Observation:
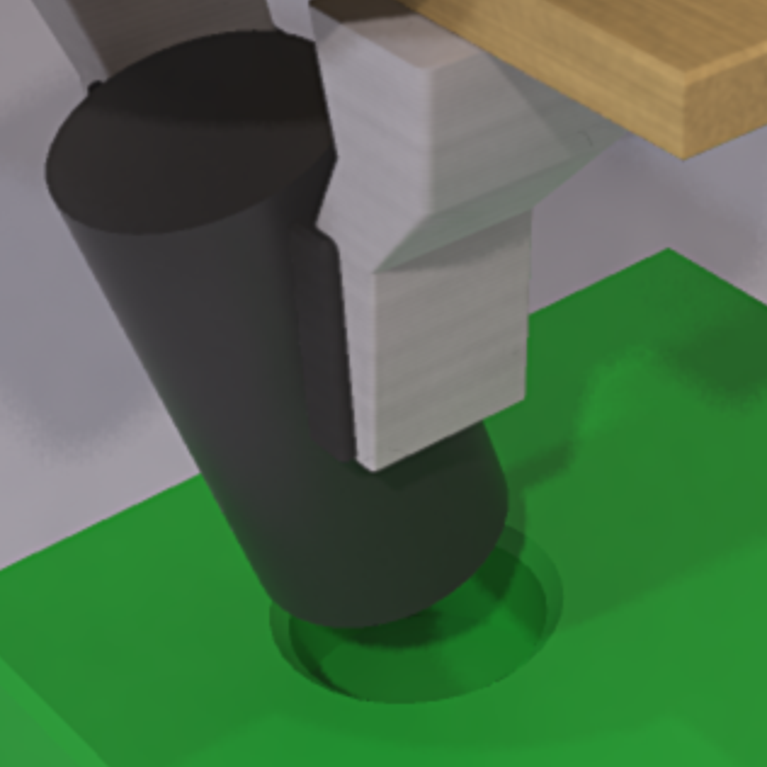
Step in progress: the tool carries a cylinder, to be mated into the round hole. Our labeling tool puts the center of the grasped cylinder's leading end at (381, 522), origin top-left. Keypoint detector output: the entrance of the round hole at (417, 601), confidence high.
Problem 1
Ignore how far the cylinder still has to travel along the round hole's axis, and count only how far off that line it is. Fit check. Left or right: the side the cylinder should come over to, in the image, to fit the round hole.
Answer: Right
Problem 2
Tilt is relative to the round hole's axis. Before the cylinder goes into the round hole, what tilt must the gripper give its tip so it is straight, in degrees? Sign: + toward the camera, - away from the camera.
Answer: +8°
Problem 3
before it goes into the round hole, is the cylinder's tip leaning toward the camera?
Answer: no
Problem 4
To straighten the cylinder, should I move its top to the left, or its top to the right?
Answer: Top to the right
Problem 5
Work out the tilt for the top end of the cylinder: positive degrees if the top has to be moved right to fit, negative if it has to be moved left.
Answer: +13°
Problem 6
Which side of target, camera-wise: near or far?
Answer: Near.
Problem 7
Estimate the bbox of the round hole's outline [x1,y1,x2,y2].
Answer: [287, 521, 546, 690]
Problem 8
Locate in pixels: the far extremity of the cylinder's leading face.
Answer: (368, 432)
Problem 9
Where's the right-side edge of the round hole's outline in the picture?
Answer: (545, 587)
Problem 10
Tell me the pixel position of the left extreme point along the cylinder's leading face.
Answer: (254, 556)
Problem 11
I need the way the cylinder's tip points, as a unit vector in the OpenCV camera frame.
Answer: [0.17, 0.69, 0.70]
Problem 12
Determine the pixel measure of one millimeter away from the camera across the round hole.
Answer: 6.6
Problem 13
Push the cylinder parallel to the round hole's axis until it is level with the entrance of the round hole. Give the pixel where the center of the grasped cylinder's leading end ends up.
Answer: (390, 614)
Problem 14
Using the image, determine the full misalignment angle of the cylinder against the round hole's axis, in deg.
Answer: 15
